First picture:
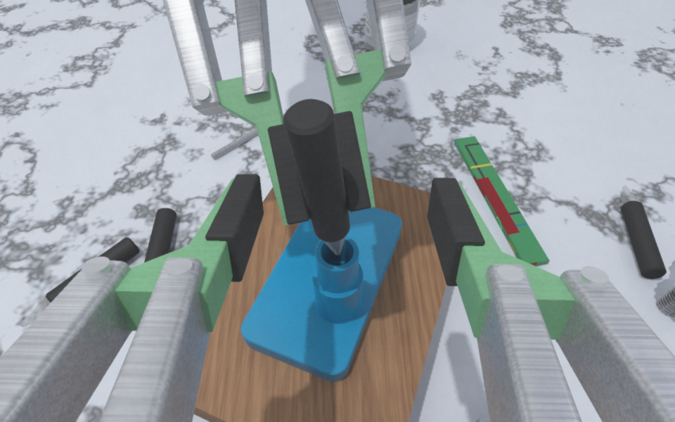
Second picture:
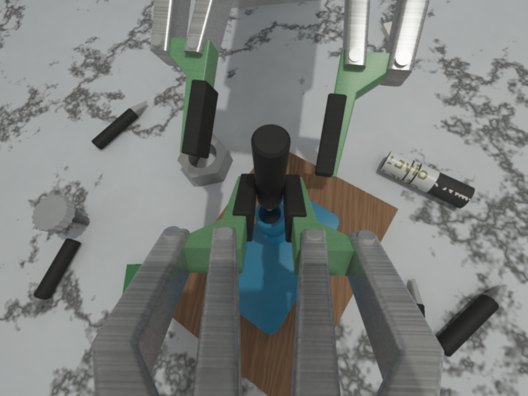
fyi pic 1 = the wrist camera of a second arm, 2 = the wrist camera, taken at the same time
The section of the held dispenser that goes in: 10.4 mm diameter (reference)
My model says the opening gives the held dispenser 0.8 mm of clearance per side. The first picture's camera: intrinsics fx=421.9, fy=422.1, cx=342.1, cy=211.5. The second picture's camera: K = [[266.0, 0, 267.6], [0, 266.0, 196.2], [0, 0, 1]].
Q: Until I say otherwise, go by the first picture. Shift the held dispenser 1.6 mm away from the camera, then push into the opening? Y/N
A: No. Swing the held dispenser's back end 5° right and 3° away from the camera, pivoting on its tip. Then make that move, and slide it straight in.

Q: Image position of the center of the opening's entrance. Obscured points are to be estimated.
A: (337, 251)

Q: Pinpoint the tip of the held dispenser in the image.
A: (337, 252)

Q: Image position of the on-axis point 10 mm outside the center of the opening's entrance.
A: (336, 235)

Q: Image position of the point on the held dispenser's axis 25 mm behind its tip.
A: (329, 212)

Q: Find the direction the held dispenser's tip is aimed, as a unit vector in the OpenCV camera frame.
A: [0.09, 0.57, 0.82]

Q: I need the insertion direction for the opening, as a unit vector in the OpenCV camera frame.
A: [0.00, 0.61, 0.79]

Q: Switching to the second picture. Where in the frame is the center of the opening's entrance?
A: (269, 213)

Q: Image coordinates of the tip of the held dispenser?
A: (269, 209)

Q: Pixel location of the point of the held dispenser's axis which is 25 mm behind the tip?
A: (269, 190)

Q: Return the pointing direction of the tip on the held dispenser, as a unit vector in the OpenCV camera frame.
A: [0.00, 0.36, 0.93]

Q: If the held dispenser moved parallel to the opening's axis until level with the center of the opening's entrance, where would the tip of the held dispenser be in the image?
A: (269, 210)

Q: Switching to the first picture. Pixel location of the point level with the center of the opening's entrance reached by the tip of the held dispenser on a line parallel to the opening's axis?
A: (337, 255)
